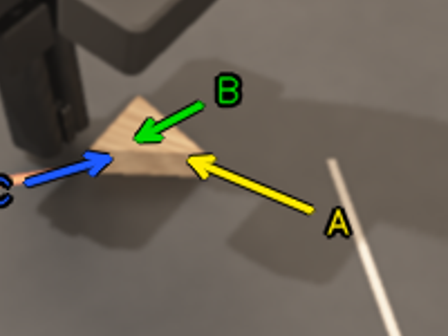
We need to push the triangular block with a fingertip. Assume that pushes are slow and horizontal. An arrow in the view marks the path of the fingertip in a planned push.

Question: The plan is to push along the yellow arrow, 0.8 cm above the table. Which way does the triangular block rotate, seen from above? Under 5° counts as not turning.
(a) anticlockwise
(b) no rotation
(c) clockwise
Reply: b
